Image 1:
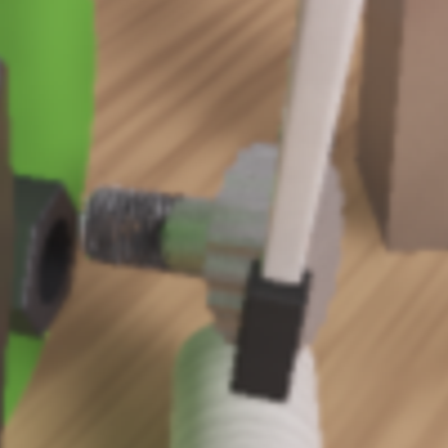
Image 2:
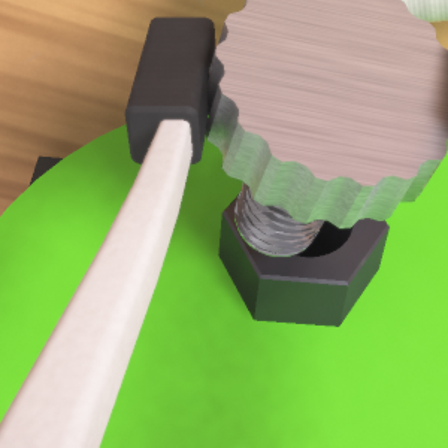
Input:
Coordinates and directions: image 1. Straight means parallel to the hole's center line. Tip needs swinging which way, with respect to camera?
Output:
Toward the camera.
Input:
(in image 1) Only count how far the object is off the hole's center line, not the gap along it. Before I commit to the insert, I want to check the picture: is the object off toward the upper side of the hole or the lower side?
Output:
It's off toward the upper side in the picture.
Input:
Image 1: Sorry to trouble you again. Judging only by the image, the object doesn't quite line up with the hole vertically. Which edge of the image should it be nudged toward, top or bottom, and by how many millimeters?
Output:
Bottom, 6.6 mm
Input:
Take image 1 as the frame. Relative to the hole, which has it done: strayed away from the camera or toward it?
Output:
away
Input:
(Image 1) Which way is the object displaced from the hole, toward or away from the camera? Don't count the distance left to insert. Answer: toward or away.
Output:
away
